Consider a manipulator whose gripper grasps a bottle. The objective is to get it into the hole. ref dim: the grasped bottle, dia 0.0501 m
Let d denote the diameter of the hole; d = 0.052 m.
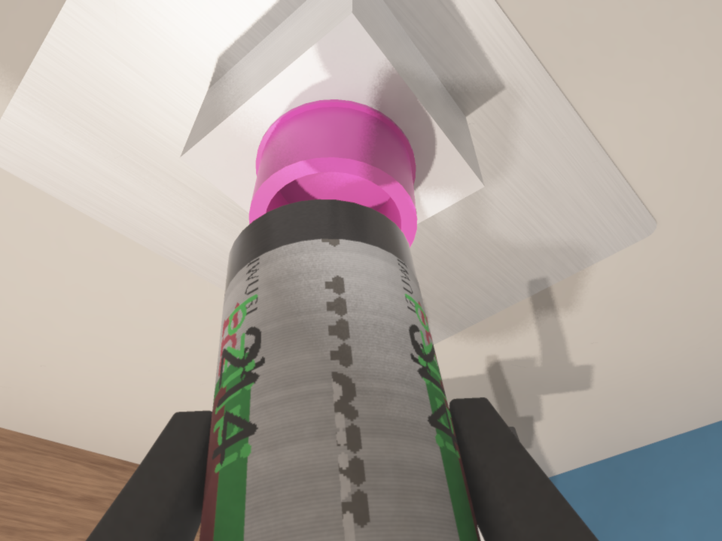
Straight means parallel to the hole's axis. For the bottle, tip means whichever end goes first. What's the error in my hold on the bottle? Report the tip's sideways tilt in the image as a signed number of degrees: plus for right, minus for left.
-6°
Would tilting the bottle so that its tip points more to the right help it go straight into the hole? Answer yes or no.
yes
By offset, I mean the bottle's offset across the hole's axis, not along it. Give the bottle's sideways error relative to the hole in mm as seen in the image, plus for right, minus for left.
-3.3 mm
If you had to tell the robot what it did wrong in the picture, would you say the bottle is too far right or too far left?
I'd say it's too far left.
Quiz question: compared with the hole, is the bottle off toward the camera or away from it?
Toward it
